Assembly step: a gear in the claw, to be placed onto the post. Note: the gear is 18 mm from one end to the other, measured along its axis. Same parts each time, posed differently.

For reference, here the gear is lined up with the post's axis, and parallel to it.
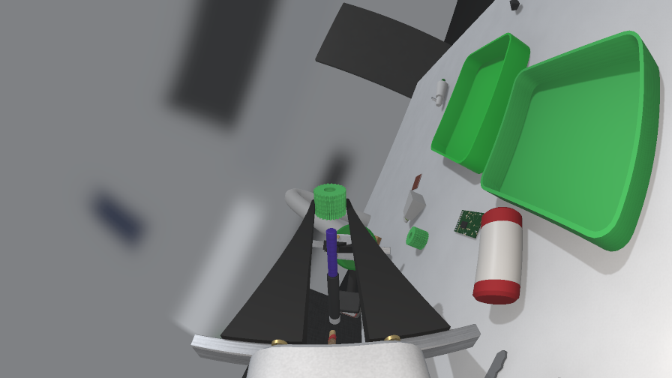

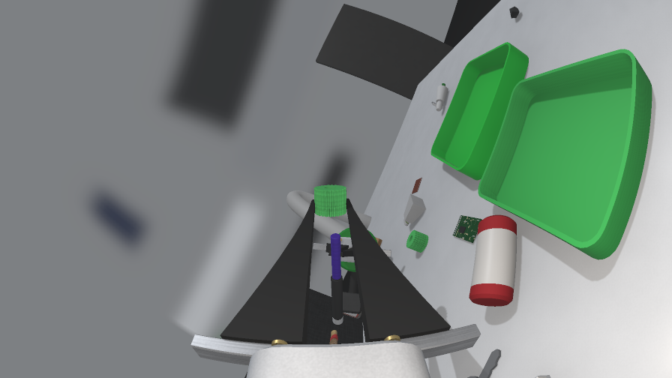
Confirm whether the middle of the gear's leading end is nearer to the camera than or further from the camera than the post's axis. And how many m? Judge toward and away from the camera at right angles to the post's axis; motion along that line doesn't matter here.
nearer, 0.0071 m
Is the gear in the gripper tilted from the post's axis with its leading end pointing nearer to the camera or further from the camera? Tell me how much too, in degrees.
nearer, 13 degrees
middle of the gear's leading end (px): (330, 212)
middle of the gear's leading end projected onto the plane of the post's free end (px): (331, 241)
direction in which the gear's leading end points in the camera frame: [0.01, 0.98, 0.19]
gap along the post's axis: 0.0255 m

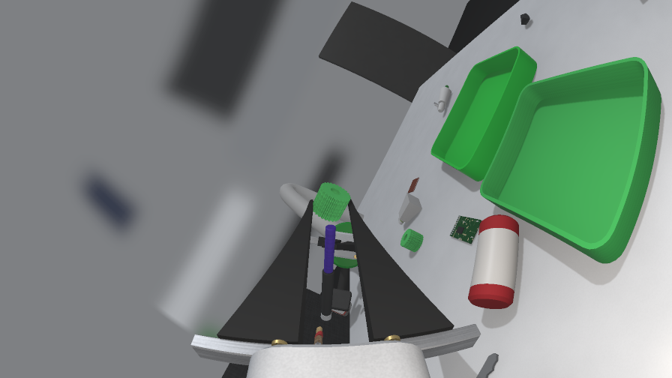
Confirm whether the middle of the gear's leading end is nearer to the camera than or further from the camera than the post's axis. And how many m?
nearer, 0.0018 m
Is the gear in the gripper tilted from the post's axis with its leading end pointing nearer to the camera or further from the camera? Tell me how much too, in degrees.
further, 2 degrees
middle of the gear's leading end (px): (326, 211)
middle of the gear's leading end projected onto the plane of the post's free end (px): (325, 227)
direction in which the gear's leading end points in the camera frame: [-0.41, 0.82, 0.41]
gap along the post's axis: 0.0142 m

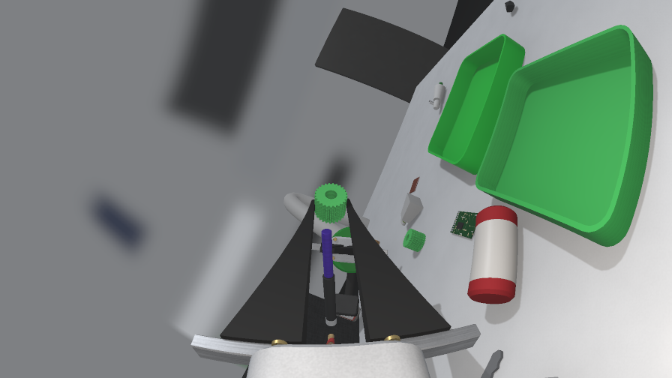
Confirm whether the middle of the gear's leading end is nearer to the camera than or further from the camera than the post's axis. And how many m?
further, 0.0021 m
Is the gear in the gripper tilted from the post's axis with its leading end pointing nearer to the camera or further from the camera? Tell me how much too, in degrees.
further, 24 degrees
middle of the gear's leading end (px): (330, 211)
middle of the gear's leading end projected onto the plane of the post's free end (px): (330, 229)
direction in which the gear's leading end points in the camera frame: [-0.05, 0.70, 0.71]
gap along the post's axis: 0.0159 m

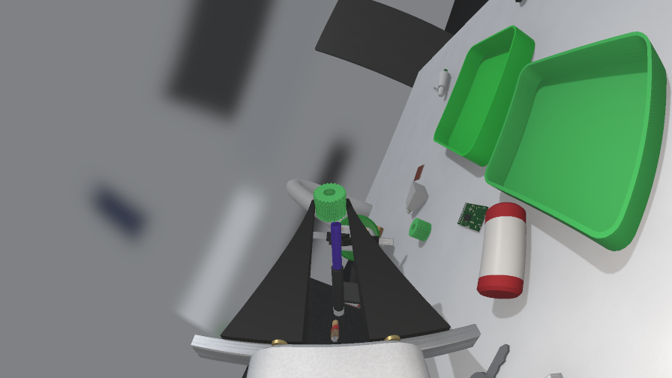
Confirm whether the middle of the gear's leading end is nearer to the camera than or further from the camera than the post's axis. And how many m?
nearer, 0.0003 m
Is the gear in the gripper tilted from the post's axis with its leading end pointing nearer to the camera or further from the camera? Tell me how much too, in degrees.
further, 10 degrees
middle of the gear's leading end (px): (331, 212)
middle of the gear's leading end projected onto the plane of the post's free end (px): (331, 224)
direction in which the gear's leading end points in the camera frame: [0.05, 0.81, 0.59]
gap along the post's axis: 0.0111 m

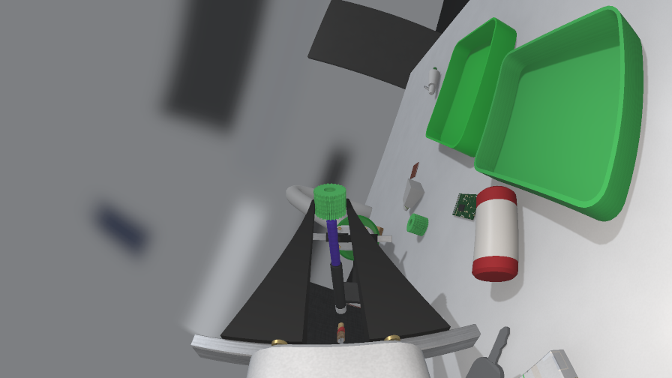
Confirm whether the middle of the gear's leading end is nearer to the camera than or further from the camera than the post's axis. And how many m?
nearer, 0.0083 m
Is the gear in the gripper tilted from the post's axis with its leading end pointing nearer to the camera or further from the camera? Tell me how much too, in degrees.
nearer, 1 degree
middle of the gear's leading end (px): (330, 212)
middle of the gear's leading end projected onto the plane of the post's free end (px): (331, 225)
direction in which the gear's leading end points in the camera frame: [0.02, 0.92, 0.40]
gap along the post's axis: 0.0116 m

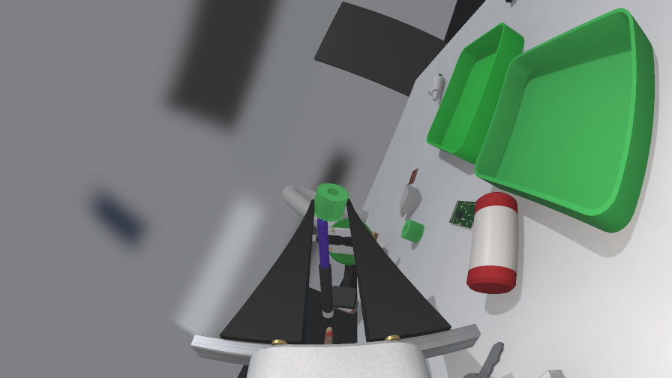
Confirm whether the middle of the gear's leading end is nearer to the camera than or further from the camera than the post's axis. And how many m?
nearer, 0.0008 m
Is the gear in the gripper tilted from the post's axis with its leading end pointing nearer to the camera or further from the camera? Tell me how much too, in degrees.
further, 10 degrees
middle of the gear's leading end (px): (327, 212)
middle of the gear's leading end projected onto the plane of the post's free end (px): (328, 219)
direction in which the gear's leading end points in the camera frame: [-0.23, 0.82, 0.52]
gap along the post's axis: 0.0065 m
